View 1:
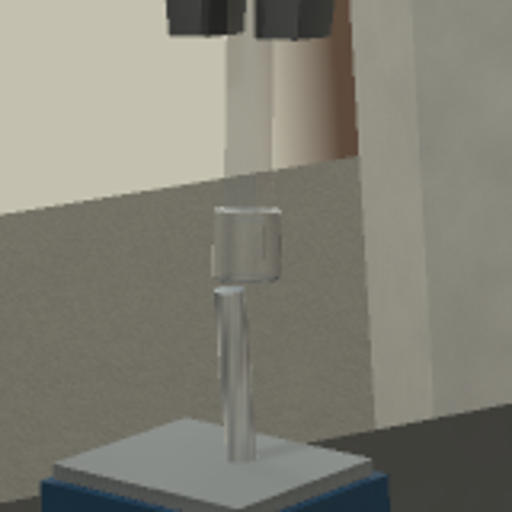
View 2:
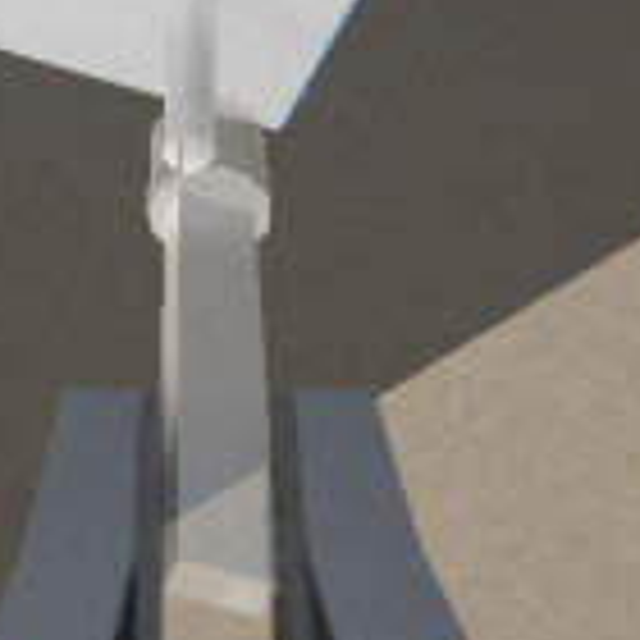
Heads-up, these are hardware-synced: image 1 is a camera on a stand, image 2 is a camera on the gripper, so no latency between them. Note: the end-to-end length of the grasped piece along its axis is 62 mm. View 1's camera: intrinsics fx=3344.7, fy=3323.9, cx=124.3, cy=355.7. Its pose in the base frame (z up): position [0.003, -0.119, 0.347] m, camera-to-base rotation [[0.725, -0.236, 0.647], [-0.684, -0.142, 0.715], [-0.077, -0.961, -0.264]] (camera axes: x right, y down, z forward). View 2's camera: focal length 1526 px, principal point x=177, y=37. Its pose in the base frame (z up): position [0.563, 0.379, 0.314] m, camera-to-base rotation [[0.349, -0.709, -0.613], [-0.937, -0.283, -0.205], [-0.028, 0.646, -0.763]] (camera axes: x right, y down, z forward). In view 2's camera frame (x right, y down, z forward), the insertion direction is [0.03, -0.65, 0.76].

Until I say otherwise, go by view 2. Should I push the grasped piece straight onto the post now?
Not yet. Tilt the grasped piece's back end 8 degrees away from the viewer, pivoting on its leading end. Shift the grasped piece 2.1 mm to the left and 3.5 mm away from the viewer. Then slide it straight on.
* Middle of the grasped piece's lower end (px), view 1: x=246, y=278
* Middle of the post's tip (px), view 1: x=229, y=289
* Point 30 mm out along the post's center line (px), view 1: x=218, y=140
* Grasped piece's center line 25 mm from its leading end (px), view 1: x=248, y=152
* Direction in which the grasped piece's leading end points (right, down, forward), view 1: [-0.01, 0.99, 0.15]
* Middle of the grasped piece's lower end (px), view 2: x=207, y=141
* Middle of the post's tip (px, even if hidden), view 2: x=188, y=153
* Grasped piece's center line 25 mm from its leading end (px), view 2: x=211, y=286
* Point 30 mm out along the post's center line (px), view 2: x=182, y=359
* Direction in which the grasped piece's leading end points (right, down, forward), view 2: [0.00, -0.53, 0.85]
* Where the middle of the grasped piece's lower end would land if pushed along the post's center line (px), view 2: x=207, y=132
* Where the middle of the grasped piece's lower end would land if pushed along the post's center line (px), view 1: x=246, y=285
